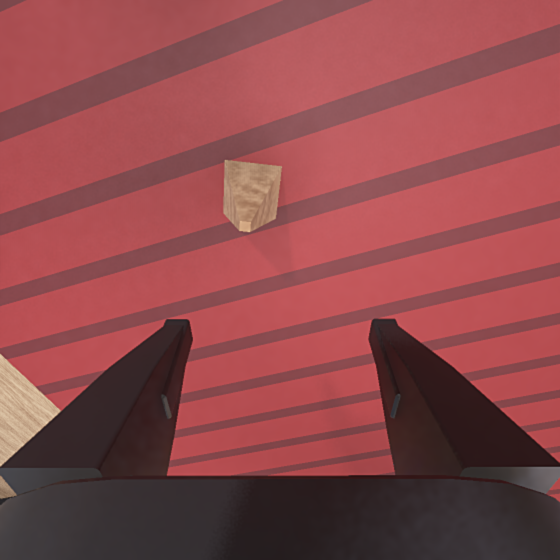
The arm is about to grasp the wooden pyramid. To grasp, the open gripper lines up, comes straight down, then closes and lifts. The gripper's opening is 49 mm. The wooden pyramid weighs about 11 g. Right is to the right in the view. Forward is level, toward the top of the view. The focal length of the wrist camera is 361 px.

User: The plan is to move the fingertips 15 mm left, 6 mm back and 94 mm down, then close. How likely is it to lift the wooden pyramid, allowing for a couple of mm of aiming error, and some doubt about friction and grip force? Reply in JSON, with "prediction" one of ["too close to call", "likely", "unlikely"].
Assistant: {"prediction": "likely"}

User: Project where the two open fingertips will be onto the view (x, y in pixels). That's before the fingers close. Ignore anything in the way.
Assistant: (202, 210) and (299, 210)

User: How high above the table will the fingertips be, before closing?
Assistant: 29 mm
